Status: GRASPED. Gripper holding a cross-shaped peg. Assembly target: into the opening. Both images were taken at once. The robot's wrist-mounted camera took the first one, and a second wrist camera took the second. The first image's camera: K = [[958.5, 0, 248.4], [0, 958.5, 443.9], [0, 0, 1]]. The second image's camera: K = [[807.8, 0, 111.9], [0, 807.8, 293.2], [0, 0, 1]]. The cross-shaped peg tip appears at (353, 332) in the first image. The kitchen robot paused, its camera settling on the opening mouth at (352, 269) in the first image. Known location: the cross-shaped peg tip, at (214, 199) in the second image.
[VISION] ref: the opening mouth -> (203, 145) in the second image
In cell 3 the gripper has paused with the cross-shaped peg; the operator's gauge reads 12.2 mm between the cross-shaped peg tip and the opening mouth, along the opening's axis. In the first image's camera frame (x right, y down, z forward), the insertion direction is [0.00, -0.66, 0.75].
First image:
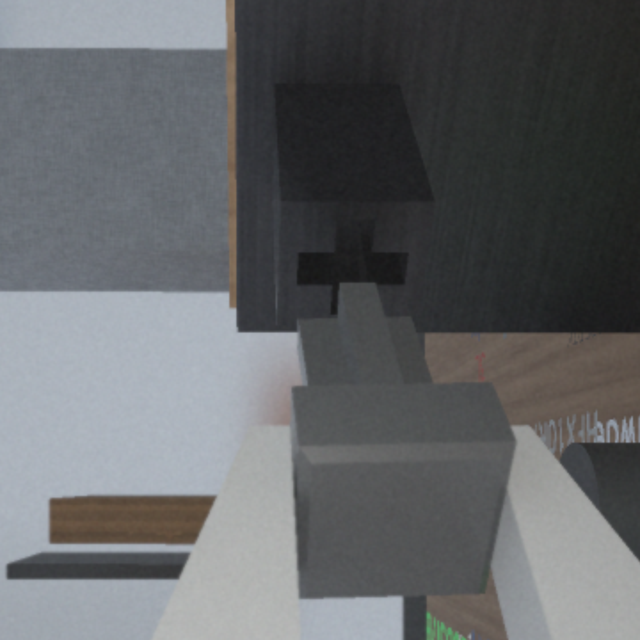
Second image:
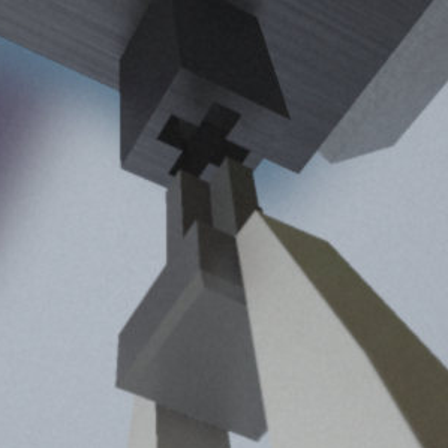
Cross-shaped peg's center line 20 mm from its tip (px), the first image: (378, 441)
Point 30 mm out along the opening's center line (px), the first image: (376, 430)
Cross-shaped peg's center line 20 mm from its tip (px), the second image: (223, 292)
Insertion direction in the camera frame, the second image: [0.00, -0.66, 0.75]
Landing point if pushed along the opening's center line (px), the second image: (206, 151)
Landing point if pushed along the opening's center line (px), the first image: (345, 275)

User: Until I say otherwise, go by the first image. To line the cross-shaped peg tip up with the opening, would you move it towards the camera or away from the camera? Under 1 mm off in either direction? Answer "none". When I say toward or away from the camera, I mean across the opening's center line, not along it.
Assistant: none

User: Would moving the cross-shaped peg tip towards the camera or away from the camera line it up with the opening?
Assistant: Towards

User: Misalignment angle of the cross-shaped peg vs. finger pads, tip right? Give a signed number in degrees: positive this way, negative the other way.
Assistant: -2

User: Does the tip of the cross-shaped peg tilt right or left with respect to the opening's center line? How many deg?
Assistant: 3° left

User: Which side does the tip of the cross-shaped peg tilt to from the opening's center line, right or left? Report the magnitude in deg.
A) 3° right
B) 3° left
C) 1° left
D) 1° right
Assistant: B

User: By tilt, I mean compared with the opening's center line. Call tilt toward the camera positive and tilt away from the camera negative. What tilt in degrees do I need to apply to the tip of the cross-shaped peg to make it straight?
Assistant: +3°

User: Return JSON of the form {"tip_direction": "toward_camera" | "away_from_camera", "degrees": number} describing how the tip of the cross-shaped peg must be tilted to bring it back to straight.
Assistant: {"tip_direction": "toward_camera", "degrees": 3}
